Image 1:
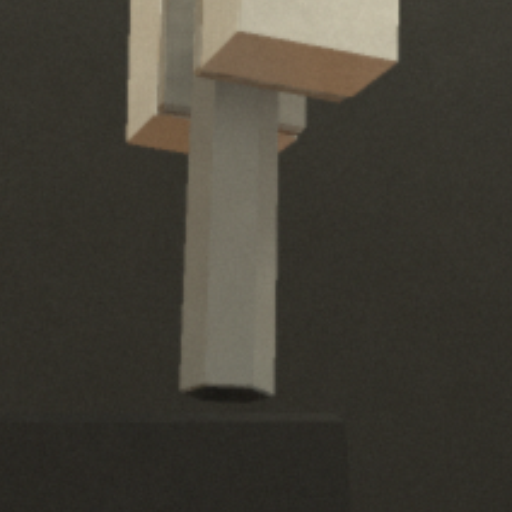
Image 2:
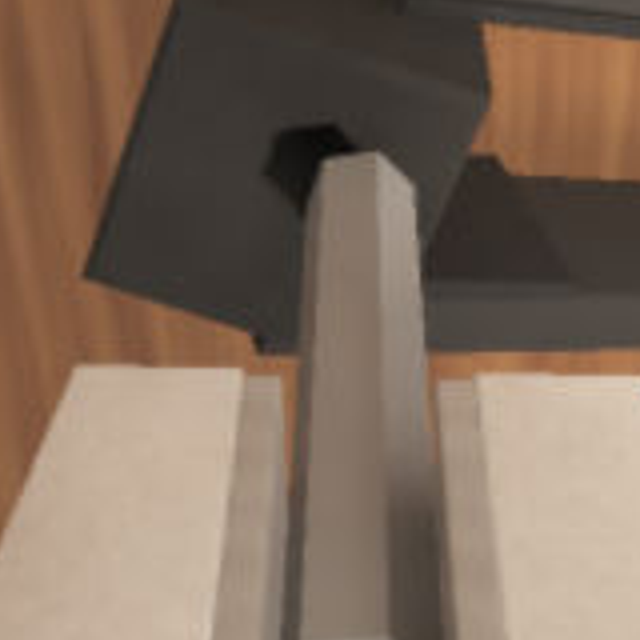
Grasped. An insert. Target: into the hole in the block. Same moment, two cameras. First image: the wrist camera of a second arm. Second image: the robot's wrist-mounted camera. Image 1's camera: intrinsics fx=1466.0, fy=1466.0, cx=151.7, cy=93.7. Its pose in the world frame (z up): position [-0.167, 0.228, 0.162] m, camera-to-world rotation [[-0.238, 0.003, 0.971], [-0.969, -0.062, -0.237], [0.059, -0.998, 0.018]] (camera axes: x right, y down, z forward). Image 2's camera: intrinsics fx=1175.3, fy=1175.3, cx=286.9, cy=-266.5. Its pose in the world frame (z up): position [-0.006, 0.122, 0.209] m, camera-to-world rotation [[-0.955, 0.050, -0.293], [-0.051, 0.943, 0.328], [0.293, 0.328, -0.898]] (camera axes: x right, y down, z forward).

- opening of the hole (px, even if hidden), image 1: (211, 433)
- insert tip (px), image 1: (226, 394)
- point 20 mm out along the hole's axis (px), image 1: (208, 228)
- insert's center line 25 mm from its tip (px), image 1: (233, 139)
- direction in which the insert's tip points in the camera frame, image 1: [-0.05, 0.92, -0.38]
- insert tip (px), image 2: (360, 194)
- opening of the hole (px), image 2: (314, 170)
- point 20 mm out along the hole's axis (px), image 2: (296, 362)
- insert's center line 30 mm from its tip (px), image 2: (360, 530)
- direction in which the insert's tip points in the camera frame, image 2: [0.06, -0.25, 0.97]
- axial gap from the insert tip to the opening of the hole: 2.9 mm
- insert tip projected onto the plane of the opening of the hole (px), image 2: (361, 170)
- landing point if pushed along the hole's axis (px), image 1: (227, 426)

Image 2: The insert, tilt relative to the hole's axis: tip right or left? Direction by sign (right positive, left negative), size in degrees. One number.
-1

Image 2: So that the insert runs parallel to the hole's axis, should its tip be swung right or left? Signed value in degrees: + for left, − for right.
-1

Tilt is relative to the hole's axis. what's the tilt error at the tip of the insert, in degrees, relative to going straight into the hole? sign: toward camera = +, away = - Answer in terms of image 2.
-3°

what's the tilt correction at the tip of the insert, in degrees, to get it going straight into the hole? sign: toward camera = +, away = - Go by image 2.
+3°

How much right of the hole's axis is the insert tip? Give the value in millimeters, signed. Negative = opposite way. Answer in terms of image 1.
1.5

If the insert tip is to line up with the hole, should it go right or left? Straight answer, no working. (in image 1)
left
